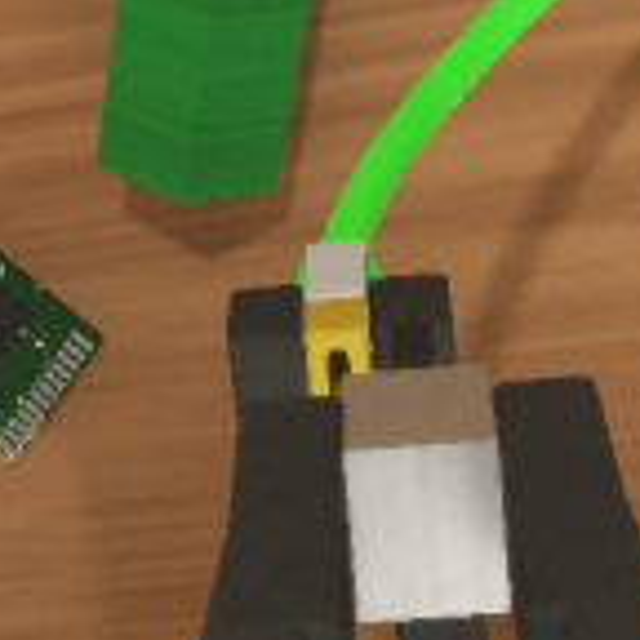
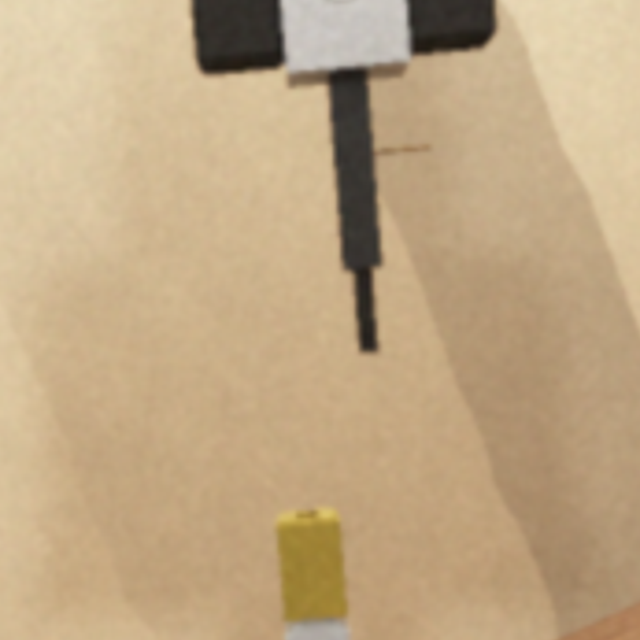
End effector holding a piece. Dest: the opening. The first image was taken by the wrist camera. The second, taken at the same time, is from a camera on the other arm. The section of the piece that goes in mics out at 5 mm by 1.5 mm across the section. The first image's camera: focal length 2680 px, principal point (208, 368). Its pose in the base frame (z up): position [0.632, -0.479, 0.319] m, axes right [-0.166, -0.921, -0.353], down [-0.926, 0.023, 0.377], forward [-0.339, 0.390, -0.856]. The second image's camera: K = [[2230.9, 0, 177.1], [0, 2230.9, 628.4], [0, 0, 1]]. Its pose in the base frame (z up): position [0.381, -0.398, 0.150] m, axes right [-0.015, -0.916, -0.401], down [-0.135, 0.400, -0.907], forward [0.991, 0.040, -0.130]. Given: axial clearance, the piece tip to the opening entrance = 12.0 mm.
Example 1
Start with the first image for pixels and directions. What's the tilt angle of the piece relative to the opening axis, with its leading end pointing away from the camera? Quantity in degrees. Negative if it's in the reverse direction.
1
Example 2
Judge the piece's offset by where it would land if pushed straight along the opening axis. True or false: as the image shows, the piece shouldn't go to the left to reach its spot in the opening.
False
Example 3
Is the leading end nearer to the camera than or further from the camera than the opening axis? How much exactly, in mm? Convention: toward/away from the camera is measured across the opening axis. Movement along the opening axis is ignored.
Nearer, 7 mm
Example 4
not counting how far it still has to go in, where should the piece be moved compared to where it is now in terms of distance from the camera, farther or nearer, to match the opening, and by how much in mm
farther, 7 mm
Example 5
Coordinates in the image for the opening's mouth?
(339, 379)
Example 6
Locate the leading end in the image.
(412, 340)
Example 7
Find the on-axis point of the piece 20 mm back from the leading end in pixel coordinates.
(419, 438)
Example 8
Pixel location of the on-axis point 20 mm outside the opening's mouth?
(340, 475)
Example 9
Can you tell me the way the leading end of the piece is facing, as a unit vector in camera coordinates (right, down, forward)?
[0.04, -0.34, 0.94]
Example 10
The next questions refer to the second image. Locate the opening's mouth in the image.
(307, 514)
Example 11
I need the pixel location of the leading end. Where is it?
(368, 353)
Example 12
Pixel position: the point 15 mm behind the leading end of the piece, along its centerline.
(354, 165)
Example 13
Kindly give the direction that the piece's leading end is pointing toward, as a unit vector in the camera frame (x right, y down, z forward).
[0.09, 0.99, 0.13]
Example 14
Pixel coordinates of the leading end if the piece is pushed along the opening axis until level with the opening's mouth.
(380, 500)
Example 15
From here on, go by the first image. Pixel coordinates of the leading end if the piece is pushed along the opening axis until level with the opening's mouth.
(408, 289)
